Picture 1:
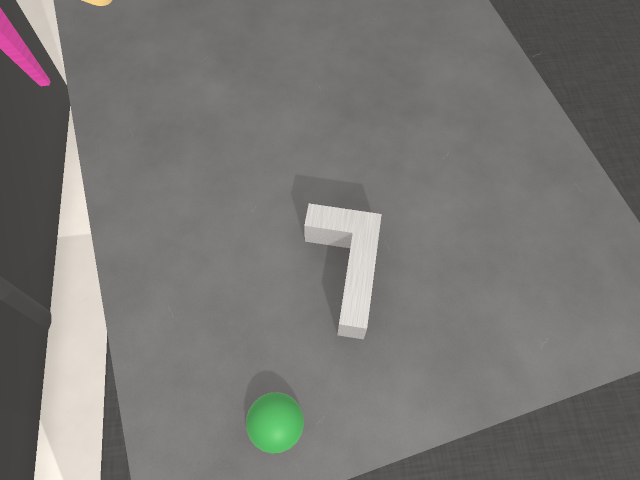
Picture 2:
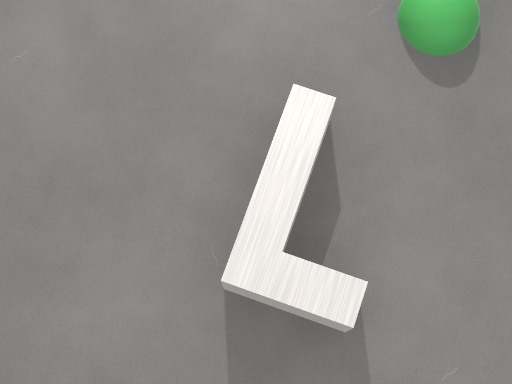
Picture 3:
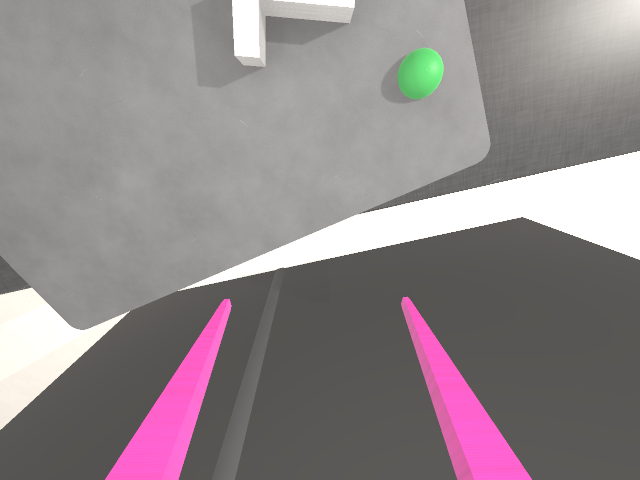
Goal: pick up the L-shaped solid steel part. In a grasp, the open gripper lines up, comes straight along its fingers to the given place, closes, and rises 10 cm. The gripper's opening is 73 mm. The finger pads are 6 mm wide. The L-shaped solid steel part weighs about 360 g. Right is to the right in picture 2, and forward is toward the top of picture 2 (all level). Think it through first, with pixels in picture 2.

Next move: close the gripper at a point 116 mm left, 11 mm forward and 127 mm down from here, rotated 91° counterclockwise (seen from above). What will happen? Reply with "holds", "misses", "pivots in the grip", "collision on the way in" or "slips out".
Open fingertips: (290, 214) and (483, 264)
Their height above the table: 18 mm
Way in: a finger hits the L-shaped solid steel part at (288, 199).
Answer: collision on the way in
